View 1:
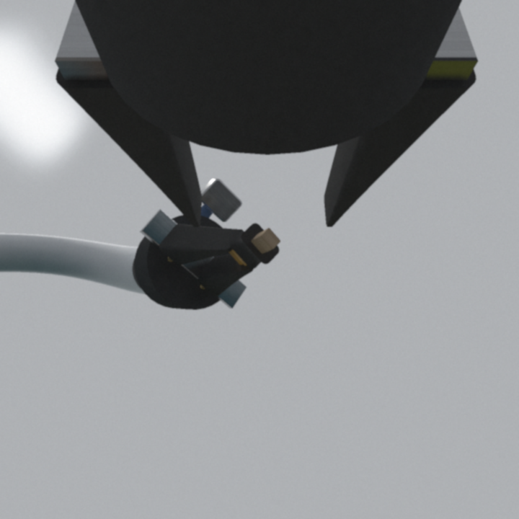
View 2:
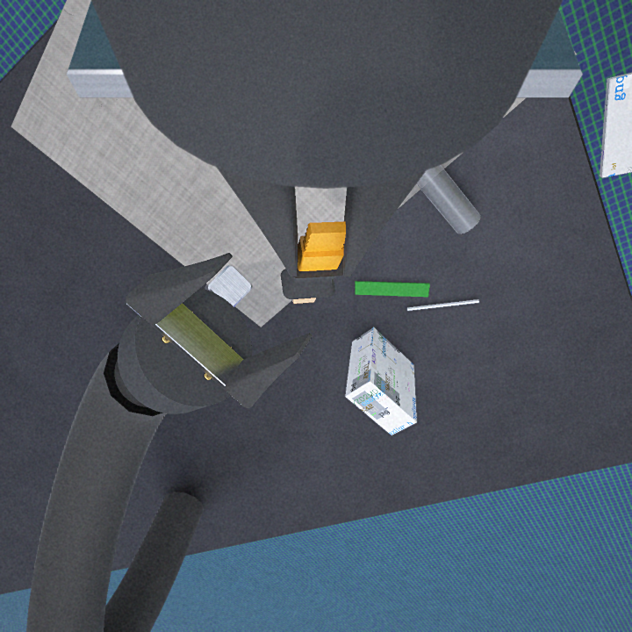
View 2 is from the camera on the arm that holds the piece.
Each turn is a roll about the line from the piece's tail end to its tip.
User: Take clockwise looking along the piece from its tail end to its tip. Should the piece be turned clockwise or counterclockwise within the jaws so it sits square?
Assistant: clockwise

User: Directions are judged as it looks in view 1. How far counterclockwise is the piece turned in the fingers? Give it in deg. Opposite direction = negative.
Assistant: -9

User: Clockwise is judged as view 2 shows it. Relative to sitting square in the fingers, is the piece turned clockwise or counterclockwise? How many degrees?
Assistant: 9° counterclockwise
